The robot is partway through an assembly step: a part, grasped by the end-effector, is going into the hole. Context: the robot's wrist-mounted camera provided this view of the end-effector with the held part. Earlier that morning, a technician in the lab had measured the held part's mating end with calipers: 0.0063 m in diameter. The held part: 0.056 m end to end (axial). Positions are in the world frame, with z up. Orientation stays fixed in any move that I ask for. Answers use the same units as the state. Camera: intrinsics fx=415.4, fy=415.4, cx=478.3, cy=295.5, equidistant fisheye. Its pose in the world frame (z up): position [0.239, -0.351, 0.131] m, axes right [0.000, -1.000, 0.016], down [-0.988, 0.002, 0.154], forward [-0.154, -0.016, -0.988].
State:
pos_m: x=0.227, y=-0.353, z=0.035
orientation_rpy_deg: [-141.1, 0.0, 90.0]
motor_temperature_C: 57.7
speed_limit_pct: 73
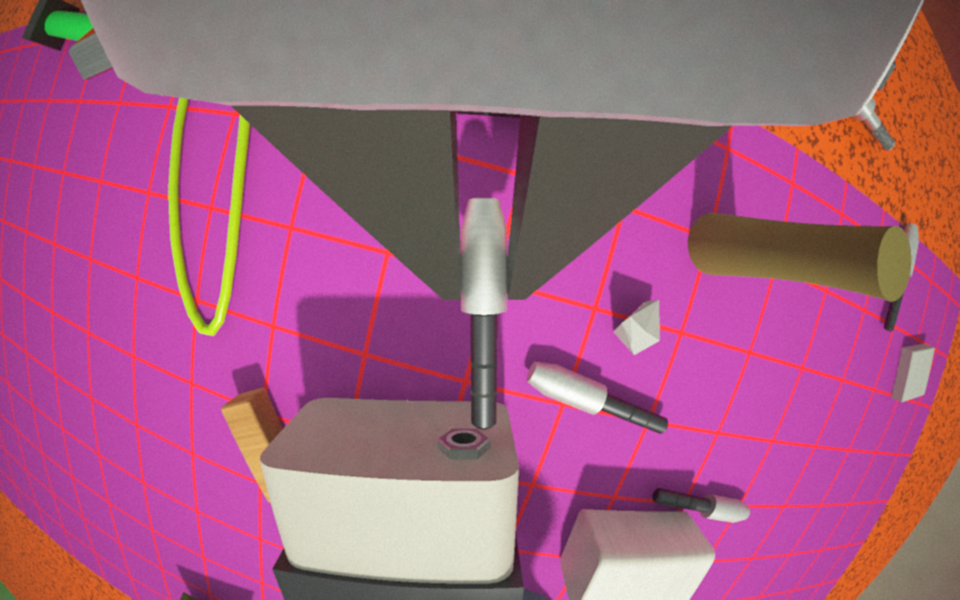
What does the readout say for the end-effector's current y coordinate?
-0.353 m
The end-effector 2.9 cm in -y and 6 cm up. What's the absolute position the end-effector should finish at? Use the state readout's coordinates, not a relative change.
x=0.227, y=-0.382, z=0.095
